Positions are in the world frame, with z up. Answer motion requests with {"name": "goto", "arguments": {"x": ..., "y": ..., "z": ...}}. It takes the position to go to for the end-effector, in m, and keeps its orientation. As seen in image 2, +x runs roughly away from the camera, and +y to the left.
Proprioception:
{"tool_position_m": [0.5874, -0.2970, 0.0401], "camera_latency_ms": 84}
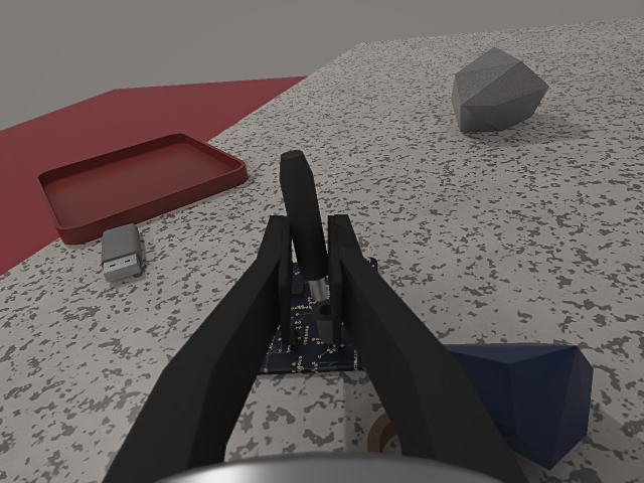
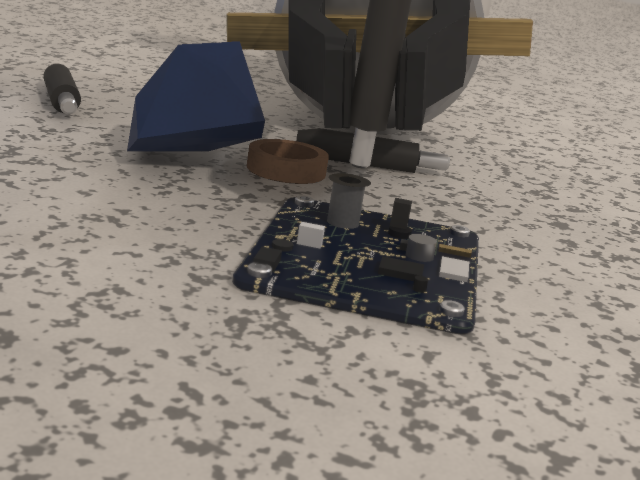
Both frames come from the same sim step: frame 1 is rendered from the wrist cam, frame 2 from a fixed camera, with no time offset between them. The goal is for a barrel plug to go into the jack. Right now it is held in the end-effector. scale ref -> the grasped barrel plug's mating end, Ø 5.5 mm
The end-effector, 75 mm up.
{"name": "goto", "arguments": {"x": 0.5874, "y": -0.2970, "z": 0.1151}}

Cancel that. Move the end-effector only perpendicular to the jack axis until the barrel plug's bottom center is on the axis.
{"name": "goto", "arguments": {"x": 0.5882, "y": -0.2951, "z": 0.0401}}

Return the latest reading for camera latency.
84 ms
